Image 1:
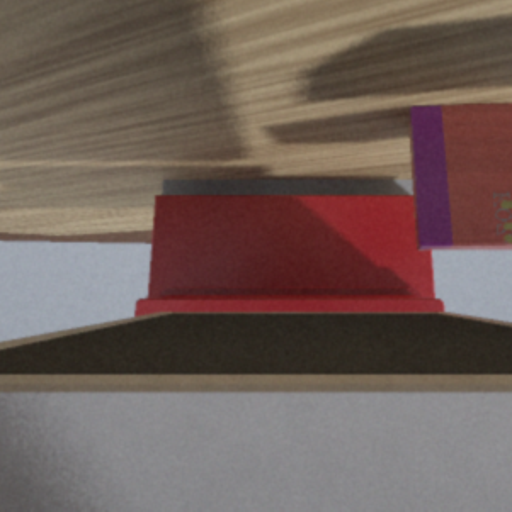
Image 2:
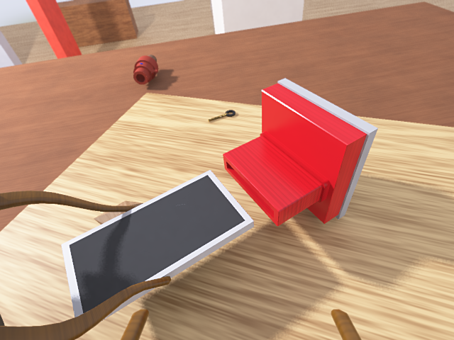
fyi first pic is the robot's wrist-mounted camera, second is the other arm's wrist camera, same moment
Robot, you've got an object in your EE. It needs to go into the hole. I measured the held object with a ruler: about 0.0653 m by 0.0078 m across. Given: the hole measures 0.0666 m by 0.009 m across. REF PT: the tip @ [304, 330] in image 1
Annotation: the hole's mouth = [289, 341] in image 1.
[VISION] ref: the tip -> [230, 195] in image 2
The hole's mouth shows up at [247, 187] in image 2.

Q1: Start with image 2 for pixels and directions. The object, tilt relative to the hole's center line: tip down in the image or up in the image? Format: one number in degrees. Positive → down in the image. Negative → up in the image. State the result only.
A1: 0

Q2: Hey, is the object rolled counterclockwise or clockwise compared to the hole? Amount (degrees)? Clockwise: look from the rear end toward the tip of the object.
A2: 0°

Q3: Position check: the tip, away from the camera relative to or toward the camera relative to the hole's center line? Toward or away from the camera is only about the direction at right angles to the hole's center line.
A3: Away

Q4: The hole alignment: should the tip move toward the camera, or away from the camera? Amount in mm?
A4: Toward, 4.8 mm

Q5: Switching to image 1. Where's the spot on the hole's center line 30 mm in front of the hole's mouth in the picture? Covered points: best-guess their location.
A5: [288, 354]

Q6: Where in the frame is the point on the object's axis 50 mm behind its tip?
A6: [309, 349]

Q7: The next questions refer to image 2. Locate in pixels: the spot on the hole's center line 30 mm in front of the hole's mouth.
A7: [216, 204]

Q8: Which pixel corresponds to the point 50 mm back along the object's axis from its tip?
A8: [174, 226]

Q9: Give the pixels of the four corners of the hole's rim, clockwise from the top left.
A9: [226, 161], [273, 211], [273, 218], [227, 168]

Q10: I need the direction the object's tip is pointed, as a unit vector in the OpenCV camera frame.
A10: [0.84, -0.44, 0.32]

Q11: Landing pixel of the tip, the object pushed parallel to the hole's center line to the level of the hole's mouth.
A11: [245, 187]

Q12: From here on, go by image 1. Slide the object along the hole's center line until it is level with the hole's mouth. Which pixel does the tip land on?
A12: [303, 326]

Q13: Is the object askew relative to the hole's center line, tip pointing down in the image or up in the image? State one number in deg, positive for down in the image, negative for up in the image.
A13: 1
